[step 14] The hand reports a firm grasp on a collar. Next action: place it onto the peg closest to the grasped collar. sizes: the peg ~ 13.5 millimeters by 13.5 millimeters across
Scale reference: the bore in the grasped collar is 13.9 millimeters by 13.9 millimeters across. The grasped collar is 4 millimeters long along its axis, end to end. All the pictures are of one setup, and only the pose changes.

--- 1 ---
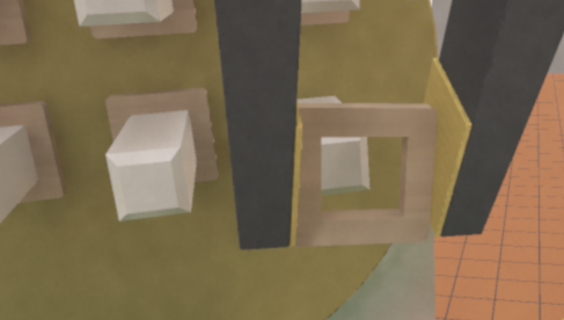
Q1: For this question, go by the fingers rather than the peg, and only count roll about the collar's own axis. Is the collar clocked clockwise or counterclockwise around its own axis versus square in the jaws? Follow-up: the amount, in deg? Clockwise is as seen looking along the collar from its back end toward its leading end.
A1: 0.0°
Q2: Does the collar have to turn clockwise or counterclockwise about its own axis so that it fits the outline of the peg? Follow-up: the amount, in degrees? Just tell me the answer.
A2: counterclockwise, 4.8°
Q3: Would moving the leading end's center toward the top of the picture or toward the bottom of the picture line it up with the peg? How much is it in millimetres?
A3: down, 5 mm

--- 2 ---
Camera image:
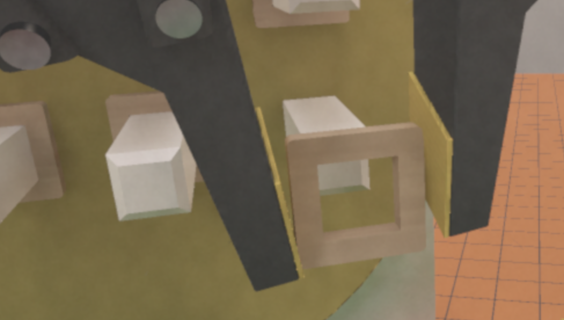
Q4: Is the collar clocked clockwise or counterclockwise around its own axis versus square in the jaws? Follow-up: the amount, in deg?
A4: clockwise, 8.0°
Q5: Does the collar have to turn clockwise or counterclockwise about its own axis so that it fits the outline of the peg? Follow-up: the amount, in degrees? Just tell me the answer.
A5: 0.0°
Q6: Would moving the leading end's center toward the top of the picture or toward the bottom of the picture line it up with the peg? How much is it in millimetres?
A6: 0 mm
